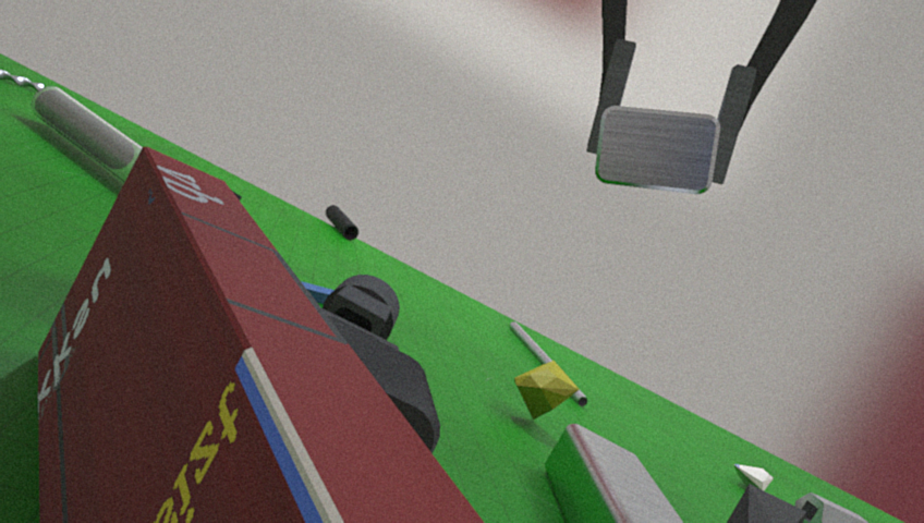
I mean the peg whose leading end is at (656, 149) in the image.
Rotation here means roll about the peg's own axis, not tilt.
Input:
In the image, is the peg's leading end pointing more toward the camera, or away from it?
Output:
toward
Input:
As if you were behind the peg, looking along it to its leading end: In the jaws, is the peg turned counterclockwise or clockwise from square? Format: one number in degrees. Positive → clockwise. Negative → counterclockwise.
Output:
7
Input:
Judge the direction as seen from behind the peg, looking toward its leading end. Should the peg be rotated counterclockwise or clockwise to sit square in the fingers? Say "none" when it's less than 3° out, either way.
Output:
counterclockwise
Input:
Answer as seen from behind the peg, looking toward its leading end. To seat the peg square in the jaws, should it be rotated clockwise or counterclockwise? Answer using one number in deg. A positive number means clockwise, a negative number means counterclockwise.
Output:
-7
